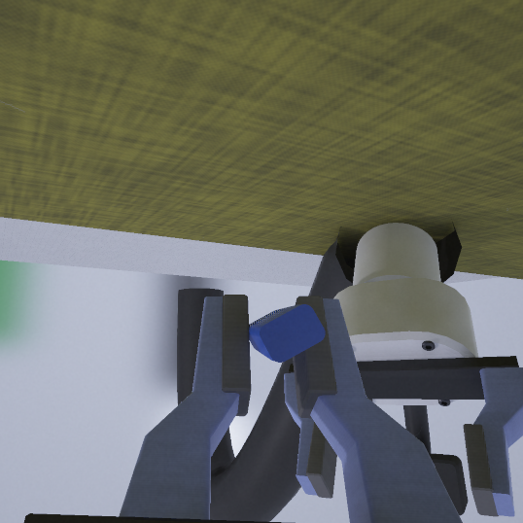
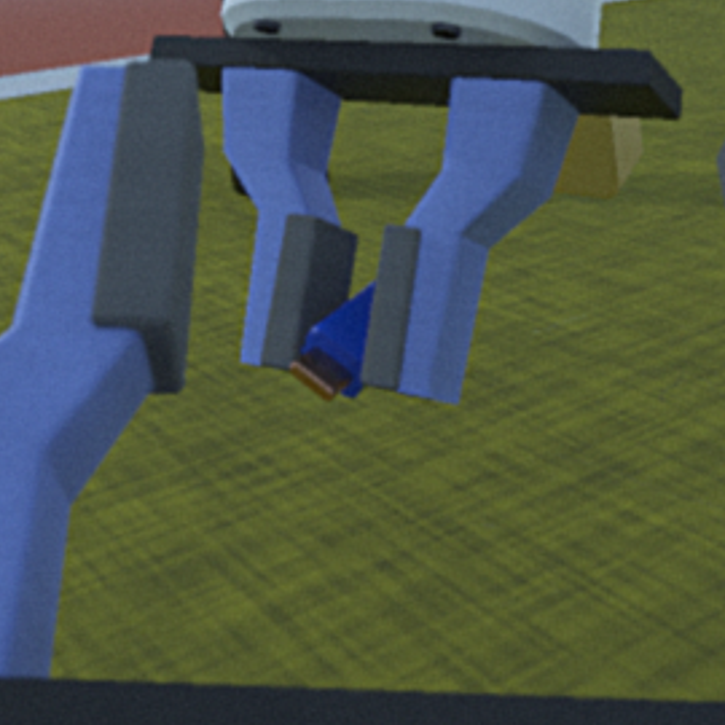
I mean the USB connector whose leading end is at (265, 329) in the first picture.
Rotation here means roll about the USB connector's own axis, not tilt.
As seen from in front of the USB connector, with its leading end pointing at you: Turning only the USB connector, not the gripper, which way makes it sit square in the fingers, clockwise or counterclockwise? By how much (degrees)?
counterclockwise, 29 deg
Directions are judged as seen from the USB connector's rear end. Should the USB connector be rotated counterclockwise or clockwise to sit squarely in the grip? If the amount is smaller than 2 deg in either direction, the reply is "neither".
clockwise
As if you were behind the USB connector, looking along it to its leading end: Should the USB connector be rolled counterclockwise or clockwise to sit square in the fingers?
clockwise
